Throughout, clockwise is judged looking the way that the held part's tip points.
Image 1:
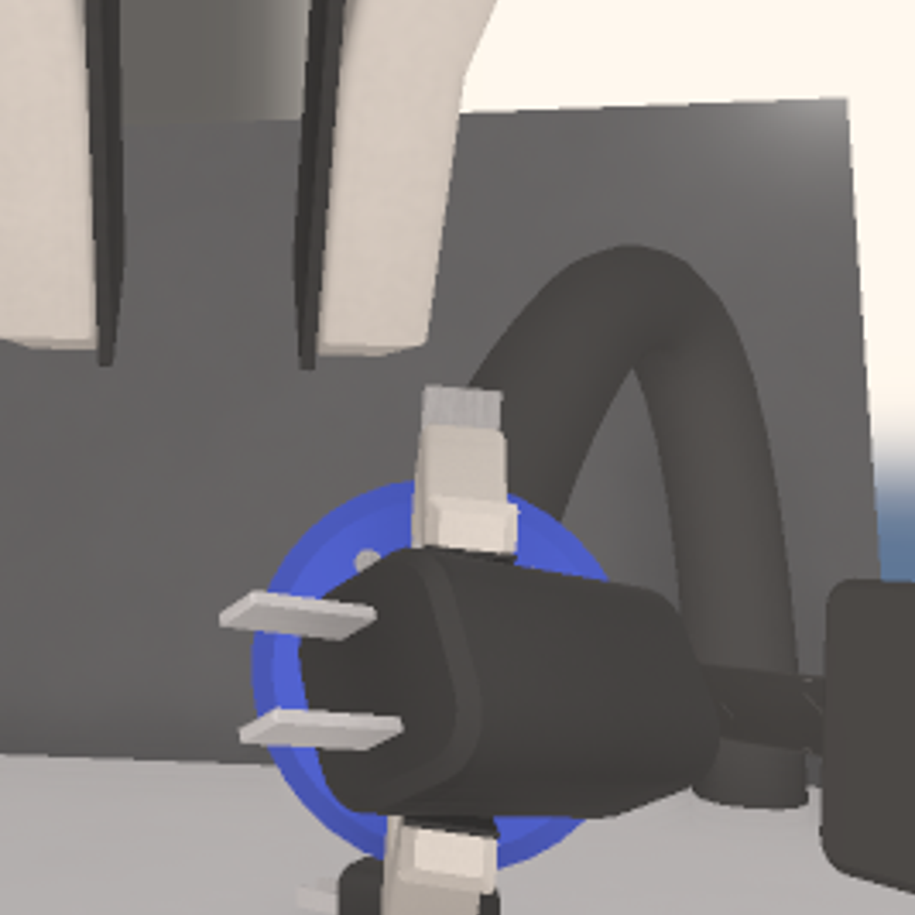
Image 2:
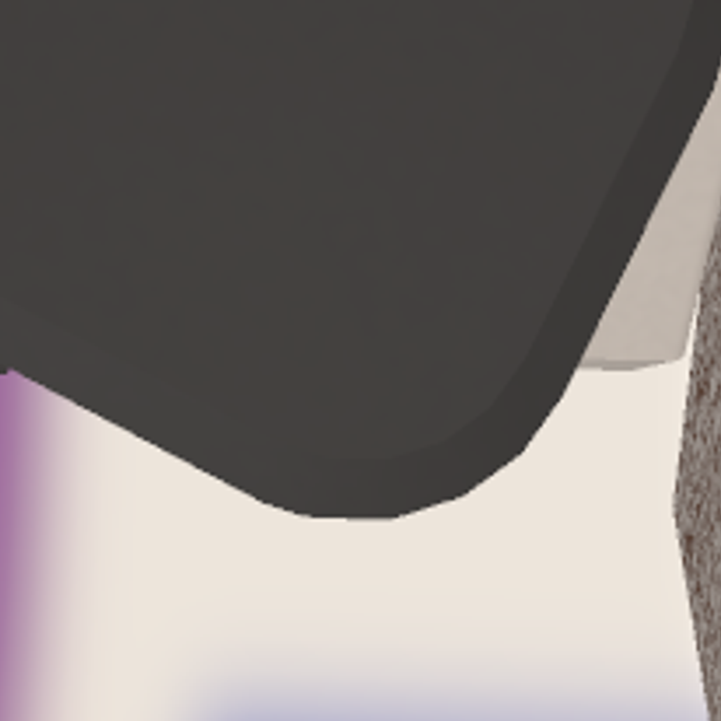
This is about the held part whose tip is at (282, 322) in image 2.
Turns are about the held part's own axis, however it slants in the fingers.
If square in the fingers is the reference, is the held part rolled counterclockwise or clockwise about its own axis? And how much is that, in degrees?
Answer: clockwise, 26°

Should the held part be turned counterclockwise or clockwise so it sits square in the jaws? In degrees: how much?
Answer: counterclockwise, 26°
